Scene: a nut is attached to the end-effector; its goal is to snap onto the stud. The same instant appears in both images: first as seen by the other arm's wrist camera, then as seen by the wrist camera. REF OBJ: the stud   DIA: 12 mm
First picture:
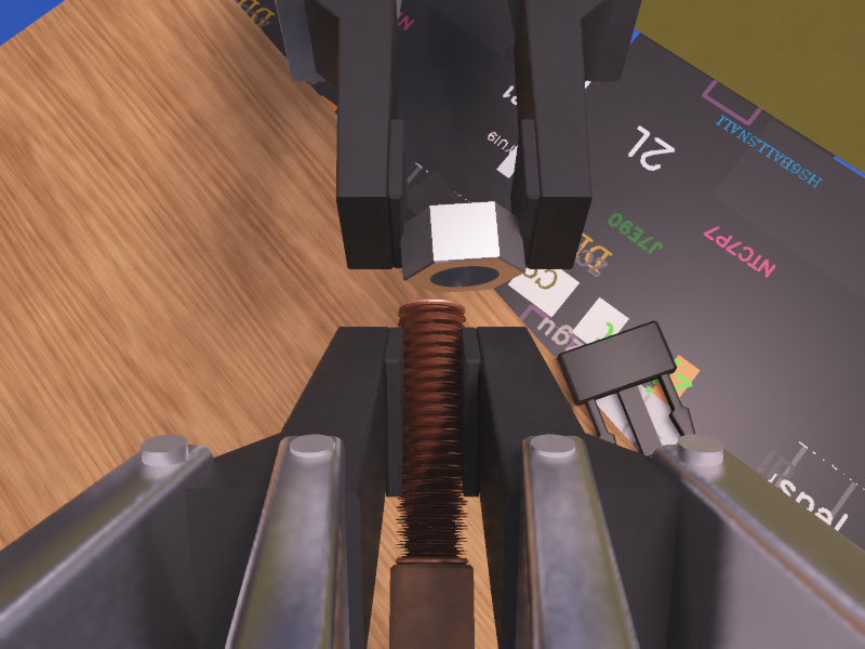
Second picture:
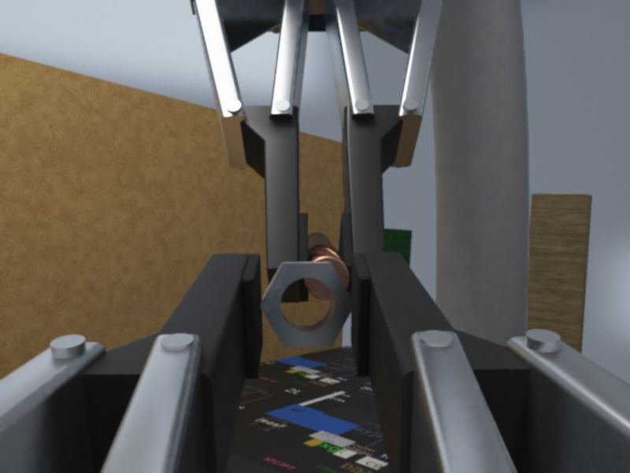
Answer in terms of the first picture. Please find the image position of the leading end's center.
(464, 277)

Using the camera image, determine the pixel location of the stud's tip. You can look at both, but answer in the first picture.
(431, 308)

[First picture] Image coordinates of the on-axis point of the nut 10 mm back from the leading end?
(460, 224)

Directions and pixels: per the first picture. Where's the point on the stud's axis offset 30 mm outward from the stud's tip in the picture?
(432, 151)

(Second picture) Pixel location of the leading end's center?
(304, 300)

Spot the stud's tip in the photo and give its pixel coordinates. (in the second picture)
(327, 278)

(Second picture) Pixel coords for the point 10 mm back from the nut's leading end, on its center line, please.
(307, 304)

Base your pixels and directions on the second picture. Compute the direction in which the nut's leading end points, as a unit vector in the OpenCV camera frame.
[-0.08, 0.01, 1.00]

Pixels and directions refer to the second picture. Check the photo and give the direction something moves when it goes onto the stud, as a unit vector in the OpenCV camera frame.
[-0.02, -0.04, 1.00]

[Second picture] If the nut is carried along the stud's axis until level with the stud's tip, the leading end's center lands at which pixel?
(304, 296)

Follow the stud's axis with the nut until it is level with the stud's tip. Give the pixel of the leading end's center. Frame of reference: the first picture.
(465, 316)

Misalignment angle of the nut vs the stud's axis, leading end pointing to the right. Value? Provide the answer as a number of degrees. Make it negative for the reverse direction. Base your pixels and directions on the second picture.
-4

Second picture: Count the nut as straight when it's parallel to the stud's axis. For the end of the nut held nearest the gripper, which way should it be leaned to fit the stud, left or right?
left

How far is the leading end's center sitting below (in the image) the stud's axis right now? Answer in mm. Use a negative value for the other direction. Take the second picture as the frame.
4.6

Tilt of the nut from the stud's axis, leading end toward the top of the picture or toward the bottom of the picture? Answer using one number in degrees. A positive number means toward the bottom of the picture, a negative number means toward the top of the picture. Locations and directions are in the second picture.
3
